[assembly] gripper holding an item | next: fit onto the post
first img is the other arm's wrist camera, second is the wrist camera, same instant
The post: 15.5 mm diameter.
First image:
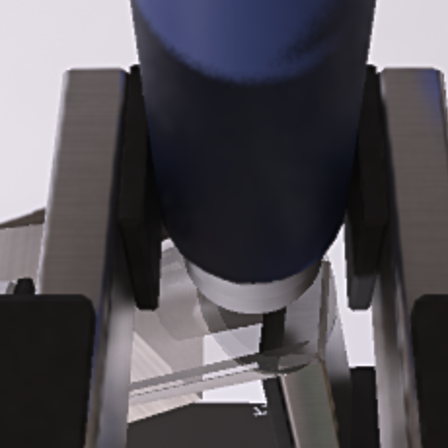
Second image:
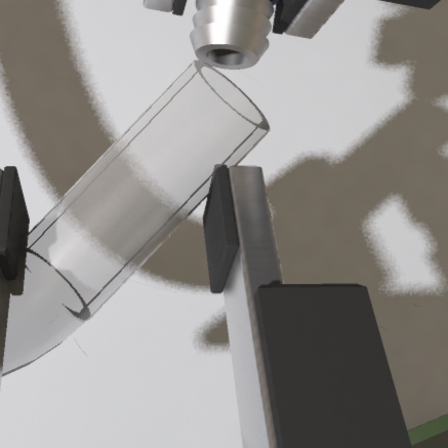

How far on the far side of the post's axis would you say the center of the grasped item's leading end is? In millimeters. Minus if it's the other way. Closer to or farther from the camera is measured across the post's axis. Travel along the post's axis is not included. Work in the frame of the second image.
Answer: 0.3
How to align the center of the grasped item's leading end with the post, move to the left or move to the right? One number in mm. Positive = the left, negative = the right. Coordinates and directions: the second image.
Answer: 2.1
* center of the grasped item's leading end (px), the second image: (231, 95)
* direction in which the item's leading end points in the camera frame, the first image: [0.54, -0.35, -0.77]
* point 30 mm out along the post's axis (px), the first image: (253, 356)
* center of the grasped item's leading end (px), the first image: (270, 287)
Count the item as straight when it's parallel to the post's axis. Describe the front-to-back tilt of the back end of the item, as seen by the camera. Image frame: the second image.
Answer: Leaning away from the camera
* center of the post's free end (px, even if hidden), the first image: (253, 259)
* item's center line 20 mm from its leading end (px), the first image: (186, 313)
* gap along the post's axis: 7.5 mm
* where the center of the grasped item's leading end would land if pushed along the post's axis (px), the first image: (271, 259)
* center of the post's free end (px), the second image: (226, 57)
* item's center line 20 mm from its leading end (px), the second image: (158, 171)
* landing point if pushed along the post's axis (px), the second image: (236, 59)
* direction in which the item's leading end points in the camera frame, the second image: [0.69, -0.72, 0.00]
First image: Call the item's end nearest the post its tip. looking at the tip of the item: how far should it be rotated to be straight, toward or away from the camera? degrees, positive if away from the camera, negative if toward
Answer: +11°
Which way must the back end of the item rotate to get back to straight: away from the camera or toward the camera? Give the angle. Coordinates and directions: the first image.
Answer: Toward the camera, 11°
